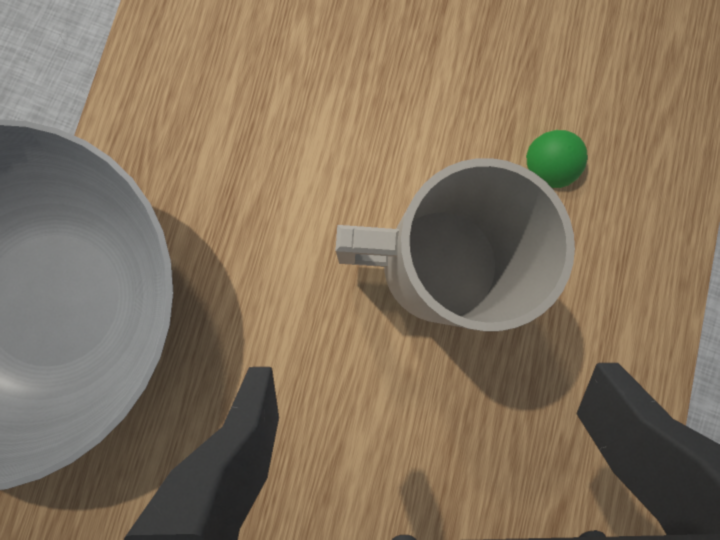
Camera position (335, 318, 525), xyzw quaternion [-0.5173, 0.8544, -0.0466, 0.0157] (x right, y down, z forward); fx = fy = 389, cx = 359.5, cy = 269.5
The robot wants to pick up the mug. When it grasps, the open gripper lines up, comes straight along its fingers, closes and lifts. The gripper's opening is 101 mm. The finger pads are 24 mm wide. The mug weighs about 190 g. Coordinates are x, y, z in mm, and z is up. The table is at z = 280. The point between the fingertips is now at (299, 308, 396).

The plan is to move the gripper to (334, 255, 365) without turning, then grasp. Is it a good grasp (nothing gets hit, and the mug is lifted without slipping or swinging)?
Yes

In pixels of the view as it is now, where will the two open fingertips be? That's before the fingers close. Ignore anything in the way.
(366, 239) and (606, 238)

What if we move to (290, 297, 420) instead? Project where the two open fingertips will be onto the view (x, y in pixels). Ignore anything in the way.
(310, 427) and (691, 421)

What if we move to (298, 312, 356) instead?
(286, 380) and (521, 377)

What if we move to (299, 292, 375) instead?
(322, 362) and (586, 359)

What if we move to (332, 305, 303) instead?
(285, 302) and (463, 301)

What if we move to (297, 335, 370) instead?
(227, 416) and (488, 412)

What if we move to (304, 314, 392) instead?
(254, 385) and (555, 381)

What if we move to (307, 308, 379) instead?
(275, 363) and (546, 360)
